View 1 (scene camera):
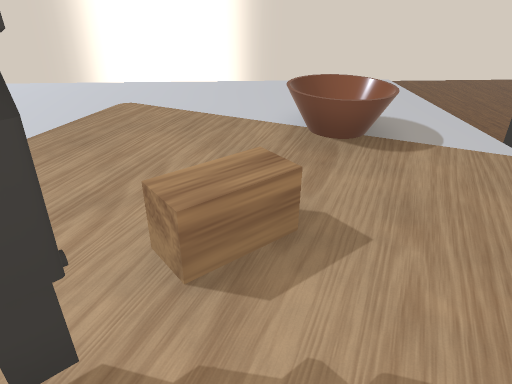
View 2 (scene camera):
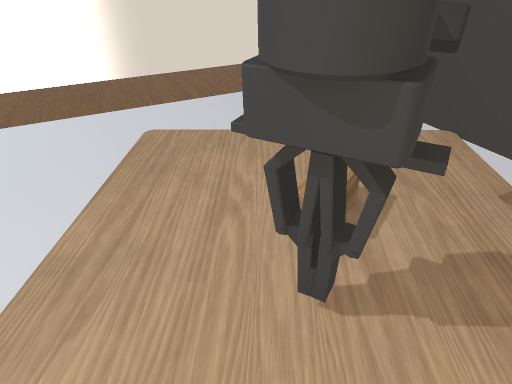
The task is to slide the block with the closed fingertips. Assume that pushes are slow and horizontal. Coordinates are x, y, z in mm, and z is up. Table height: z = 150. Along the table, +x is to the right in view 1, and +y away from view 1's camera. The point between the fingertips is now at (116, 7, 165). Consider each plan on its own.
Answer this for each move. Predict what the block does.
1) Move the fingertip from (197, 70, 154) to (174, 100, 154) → It slides along with almost no turn.
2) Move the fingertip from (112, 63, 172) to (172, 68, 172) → It slides, and turns counterclockwise by about 25° (seen from above).
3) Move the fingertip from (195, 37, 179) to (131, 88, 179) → It slides, and turns clockwise by about 45° (seen from above).
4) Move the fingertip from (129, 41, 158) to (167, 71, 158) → It slides, and turns counterclockwise by about 5° (seen from above).
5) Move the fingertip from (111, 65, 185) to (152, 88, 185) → It slides along with almost no turn.
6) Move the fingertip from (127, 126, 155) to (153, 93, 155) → It slides, and turns counterclockwise by about 35° (seen from above).
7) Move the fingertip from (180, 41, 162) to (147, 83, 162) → It slides, and turns clockwise by about 40° (seen from above).
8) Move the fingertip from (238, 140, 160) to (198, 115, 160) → It slides along with almost no turn.
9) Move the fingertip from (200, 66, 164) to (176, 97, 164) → It slides along with almost no turn.
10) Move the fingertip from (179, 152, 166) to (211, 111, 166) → It slides, and turns clockwise by about 45° (seen from above).
